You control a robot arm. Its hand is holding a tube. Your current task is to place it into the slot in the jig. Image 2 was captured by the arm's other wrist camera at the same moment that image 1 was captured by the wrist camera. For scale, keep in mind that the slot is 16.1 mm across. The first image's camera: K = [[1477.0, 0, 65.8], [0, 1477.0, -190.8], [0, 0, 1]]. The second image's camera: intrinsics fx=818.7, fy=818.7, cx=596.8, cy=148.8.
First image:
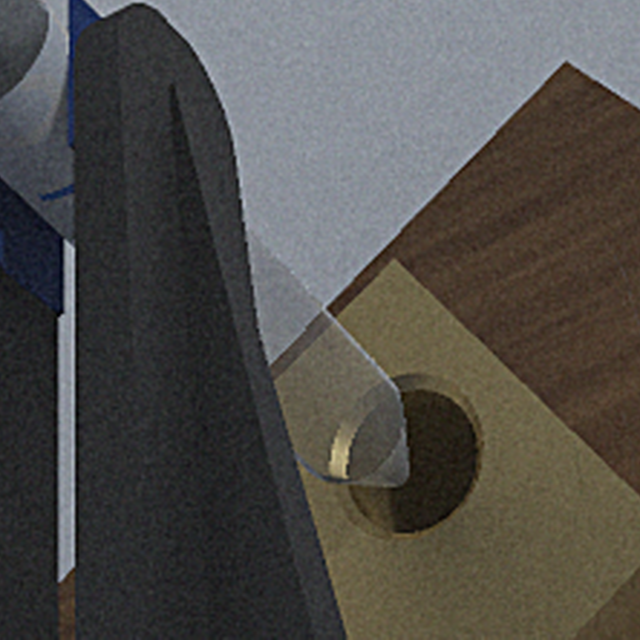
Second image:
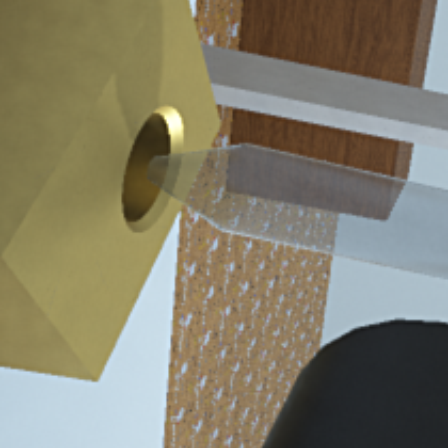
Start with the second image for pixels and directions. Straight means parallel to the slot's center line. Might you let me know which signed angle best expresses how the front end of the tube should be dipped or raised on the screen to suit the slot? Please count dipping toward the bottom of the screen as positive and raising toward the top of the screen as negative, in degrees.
+2°

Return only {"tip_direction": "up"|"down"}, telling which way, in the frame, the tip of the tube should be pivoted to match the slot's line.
{"tip_direction": "down"}

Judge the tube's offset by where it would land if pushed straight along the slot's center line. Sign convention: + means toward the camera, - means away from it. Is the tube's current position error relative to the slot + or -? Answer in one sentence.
The error is +.

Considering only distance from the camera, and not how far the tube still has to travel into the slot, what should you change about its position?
Move it farther from the camera

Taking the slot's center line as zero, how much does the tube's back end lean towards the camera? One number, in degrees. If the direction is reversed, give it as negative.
-1
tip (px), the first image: (395, 472)
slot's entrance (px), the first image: (404, 454)
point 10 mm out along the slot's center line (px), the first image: (360, 412)
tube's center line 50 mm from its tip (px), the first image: (158, 229)
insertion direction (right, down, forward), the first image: [0.59, 0.66, 0.48]
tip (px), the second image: (152, 168)
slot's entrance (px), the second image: (154, 169)
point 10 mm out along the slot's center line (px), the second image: (225, 182)
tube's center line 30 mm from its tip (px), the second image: (363, 215)
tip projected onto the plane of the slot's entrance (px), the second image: (148, 167)
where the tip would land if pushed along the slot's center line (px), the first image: (398, 474)
